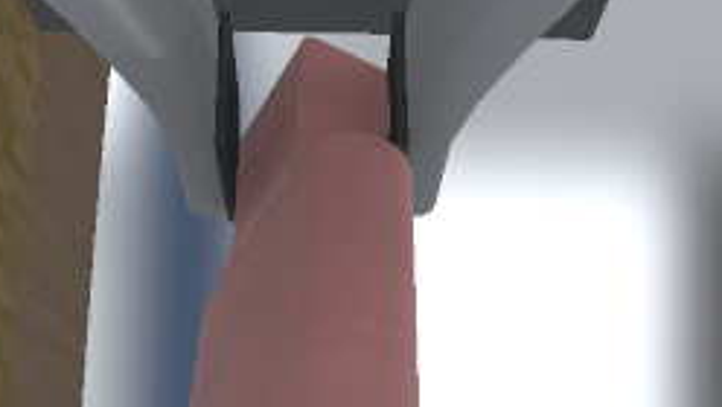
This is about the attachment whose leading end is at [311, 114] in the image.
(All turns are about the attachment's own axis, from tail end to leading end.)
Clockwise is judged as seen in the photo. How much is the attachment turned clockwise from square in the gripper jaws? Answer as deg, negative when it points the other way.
28
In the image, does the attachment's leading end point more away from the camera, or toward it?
away
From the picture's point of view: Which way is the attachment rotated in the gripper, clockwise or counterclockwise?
clockwise
